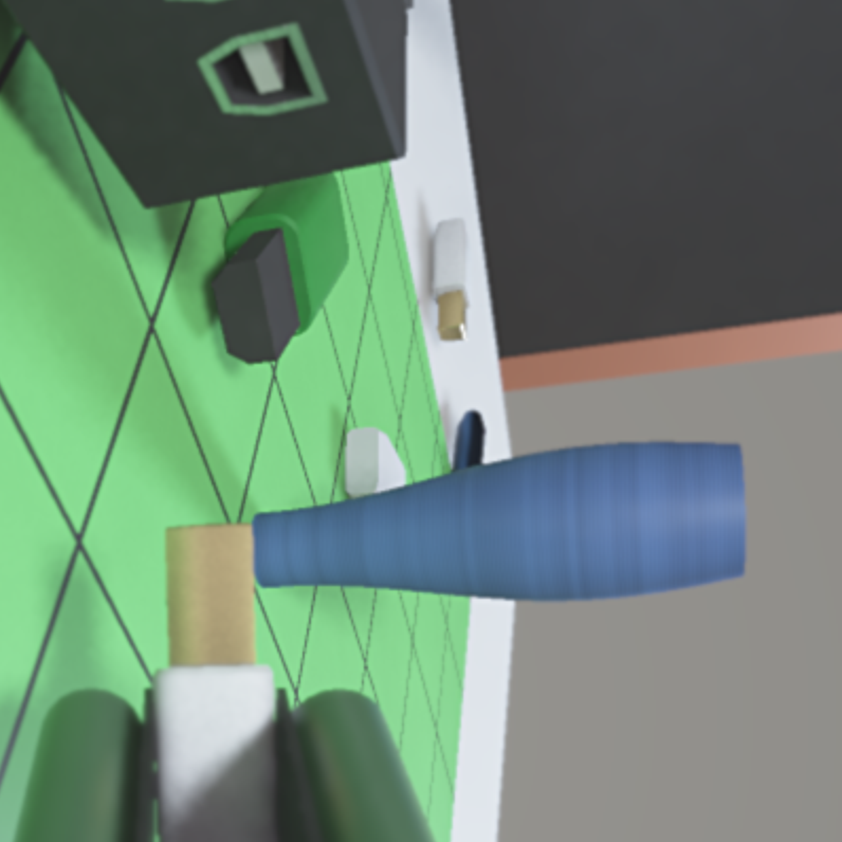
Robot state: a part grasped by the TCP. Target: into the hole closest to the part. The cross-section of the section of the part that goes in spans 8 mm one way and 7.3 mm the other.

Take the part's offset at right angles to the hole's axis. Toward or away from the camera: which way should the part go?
Toward the camera

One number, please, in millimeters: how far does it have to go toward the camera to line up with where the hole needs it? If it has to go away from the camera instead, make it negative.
+1 mm

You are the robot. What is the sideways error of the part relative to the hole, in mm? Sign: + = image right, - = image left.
-3 mm

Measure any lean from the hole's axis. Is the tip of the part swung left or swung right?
It's swung left.

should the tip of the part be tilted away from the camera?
yes
